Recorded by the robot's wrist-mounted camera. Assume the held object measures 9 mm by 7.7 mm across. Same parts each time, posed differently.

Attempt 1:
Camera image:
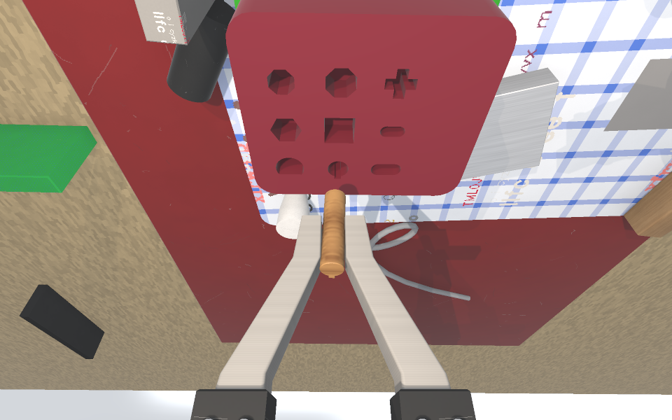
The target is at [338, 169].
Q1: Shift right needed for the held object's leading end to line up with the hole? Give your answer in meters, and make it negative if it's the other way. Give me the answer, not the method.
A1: 0.001
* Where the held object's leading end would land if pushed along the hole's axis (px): [335, 161]
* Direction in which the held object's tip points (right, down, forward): [0.04, -0.75, 0.66]
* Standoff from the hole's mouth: 0.019 m

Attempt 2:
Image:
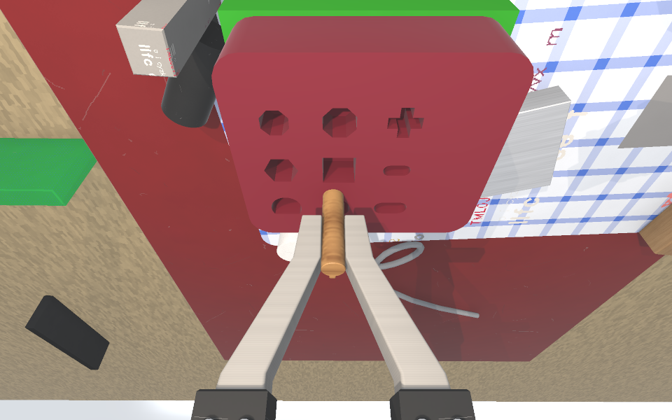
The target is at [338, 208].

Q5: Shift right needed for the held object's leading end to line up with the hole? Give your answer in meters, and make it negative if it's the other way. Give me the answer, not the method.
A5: 0.002
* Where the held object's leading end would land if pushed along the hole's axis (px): [333, 195]
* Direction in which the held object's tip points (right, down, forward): [0.00, -0.75, 0.66]
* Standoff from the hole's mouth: 0.000 m

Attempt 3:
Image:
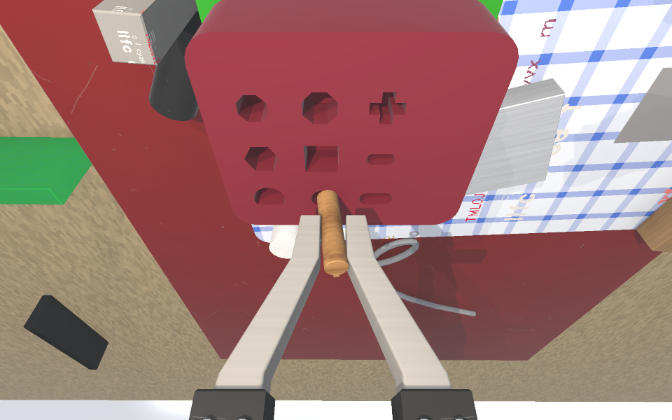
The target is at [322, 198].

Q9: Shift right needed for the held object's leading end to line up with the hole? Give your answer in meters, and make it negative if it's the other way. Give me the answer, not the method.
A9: -0.002
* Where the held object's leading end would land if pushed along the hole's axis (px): [327, 196]
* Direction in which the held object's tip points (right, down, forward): [-0.10, -0.72, 0.68]
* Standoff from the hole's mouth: 0.001 m

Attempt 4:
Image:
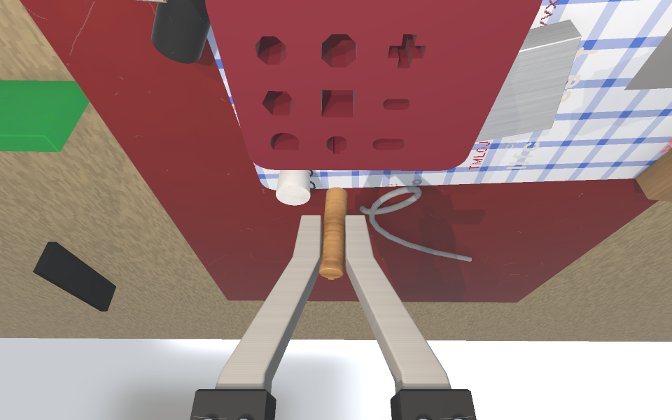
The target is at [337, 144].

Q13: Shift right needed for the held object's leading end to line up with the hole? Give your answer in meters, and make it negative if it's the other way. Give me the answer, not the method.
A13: 0.000
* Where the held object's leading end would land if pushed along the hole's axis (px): [336, 153]
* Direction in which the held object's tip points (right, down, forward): [0.06, -0.84, 0.55]
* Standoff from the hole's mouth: 0.020 m

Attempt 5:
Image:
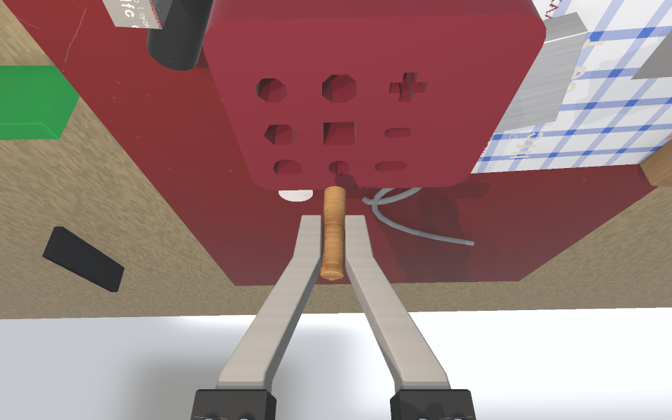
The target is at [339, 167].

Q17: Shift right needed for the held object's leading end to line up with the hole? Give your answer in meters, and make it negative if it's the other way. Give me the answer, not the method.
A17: 0.002
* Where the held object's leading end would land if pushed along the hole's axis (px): [334, 163]
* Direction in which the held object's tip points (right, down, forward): [0.04, -0.89, 0.46]
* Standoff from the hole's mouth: 0.013 m

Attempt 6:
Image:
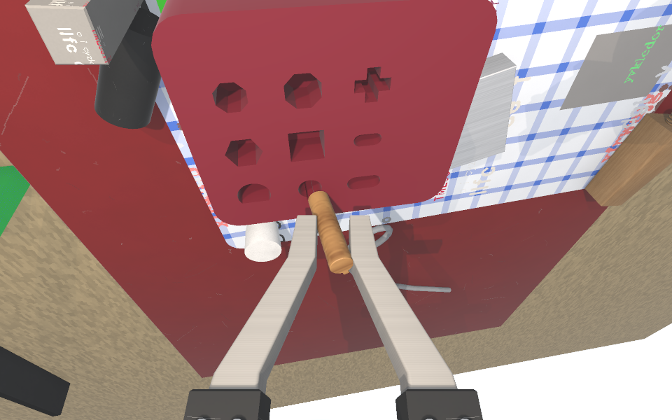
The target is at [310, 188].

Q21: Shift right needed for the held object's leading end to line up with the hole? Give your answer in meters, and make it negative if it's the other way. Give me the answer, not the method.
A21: -0.002
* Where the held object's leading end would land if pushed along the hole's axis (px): [317, 197]
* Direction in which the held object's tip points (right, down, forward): [-0.26, -0.69, 0.68]
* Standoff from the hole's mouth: 0.001 m

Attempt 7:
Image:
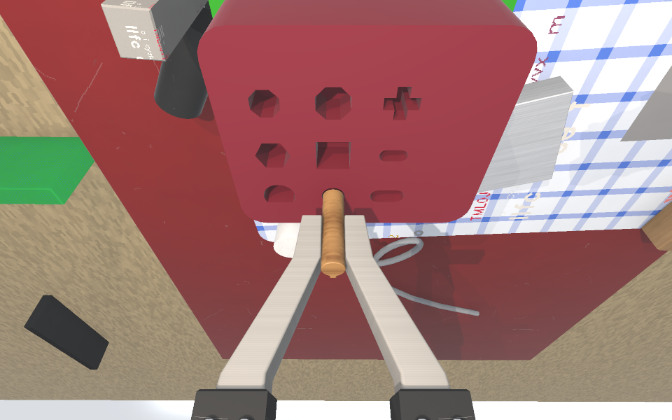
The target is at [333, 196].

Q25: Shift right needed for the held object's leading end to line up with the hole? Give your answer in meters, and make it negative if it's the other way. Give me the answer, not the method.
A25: 0.000
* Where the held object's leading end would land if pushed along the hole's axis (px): [333, 196]
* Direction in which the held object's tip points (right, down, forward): [0.00, -0.75, 0.66]
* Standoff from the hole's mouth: 0.000 m

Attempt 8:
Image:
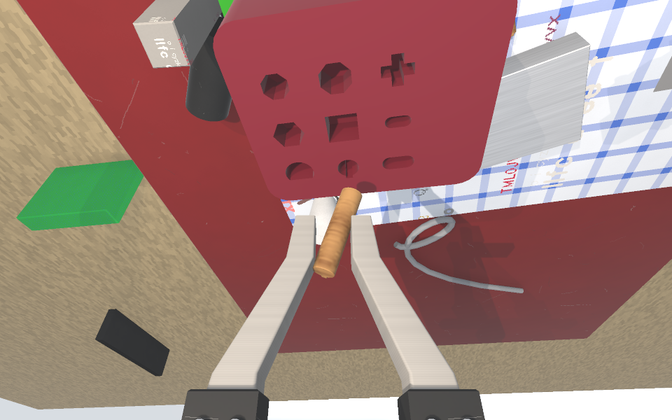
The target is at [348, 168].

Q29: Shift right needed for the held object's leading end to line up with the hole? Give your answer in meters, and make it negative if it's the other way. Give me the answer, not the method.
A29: -0.001
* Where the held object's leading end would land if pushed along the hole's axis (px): [350, 162]
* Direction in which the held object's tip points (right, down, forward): [0.32, -0.83, 0.46]
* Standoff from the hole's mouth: 0.017 m
